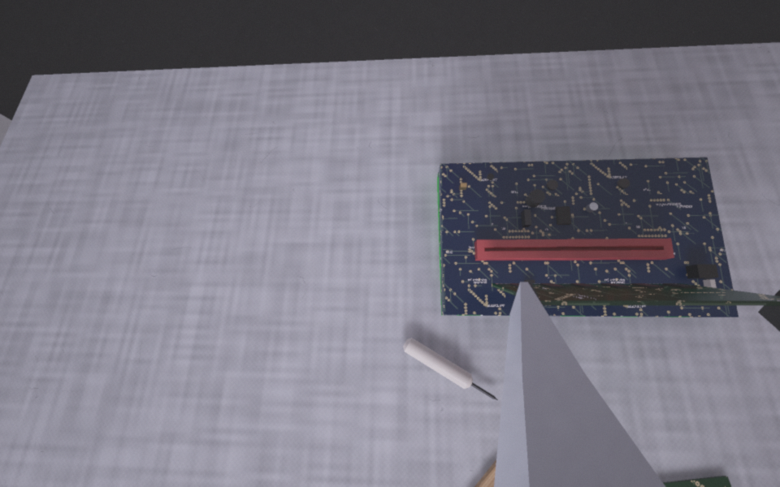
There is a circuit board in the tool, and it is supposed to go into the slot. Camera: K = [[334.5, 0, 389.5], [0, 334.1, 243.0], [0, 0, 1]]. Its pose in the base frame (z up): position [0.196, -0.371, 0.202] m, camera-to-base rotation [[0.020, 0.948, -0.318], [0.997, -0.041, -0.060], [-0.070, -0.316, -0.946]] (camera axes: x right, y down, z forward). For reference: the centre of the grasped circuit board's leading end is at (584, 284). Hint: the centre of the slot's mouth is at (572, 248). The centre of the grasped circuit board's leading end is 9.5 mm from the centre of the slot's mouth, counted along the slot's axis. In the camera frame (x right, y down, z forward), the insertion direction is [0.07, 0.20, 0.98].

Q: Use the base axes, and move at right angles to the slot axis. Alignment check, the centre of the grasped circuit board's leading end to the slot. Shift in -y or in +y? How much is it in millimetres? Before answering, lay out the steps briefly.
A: Move down in the image ≈ -18.8 mm, along [0.96, 0.24, -0.12]
Move away from the camera ≈ 5.9 mm, along [-0.23, 0.97, 0.03]
y: -18.8 × 0.24 + 5.9 × 0.97 = 1.2 mm
=> +y, 1.2 mm

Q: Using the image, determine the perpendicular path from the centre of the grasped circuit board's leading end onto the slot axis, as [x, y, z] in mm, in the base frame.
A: [-19.6, 1.3, 2.4]

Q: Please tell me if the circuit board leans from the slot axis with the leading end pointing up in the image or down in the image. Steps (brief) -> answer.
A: Leading end at (584, 284)
50 mm back along its center line: (670, 301)
If it were straight, that would be at (657, 273)
The difference has a component of 31.9 px down in the image
At about 3.12 px/mm, that's 31.9 / 3.12 = 10.2 mm
Its back end leans asin(10.2 / 50) = 12° that way, so its leading end points up in the image
=> Up

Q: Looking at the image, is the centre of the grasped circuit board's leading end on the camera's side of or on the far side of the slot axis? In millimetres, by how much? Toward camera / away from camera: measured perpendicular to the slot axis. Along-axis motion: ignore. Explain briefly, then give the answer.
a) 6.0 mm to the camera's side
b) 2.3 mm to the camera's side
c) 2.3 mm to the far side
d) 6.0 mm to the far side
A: Leading end at (584, 284), slot at (572, 248)
Gap along the axis ≈ 9.5 mm
Pushed straight in, it lands at (575, 286)
Its miss has a component of 11.5 px towards the camera
Scale that way ≈ 1.93 px/mm
Offset = 11.5 / 1.93 = 6.0 mm
=> a

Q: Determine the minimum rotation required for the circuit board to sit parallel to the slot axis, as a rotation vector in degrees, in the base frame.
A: [4, -11, 0]

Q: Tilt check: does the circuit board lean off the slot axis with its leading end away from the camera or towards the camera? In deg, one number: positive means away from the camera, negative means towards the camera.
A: -1

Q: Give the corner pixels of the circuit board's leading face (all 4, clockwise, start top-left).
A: (496, 283), (673, 283), (673, 286), (496, 286)

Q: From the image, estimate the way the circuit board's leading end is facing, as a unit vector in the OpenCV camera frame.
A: [0.00, 0.01, 1.00]

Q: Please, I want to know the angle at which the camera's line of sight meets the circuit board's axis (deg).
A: 31°

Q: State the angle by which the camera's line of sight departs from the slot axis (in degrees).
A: 27°

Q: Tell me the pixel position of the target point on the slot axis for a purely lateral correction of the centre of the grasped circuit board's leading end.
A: (581, 245)
